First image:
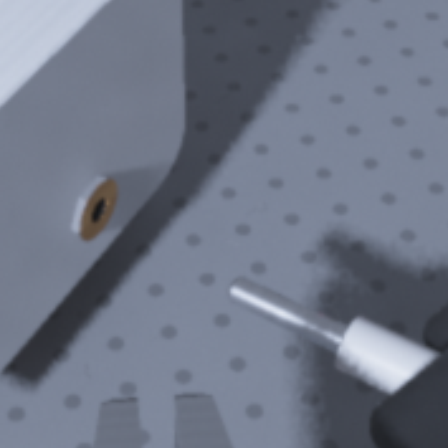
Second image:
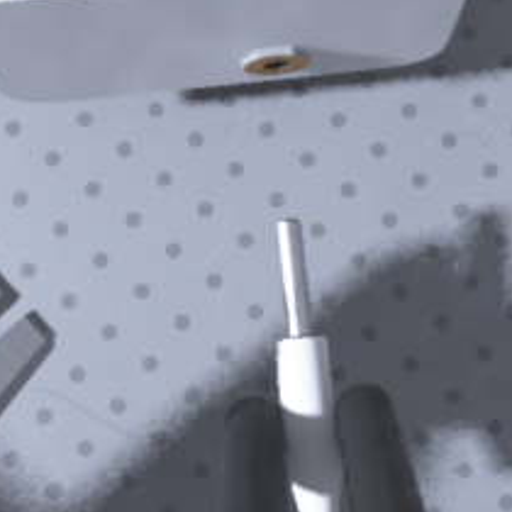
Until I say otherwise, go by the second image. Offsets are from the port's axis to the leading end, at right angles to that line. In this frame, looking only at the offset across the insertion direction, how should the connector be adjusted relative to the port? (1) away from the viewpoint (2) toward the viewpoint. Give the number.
2
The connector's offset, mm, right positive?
-1 mm
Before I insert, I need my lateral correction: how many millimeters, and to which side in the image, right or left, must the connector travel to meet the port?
1 mm, right
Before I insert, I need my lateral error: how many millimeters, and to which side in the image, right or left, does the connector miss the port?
1 mm, left
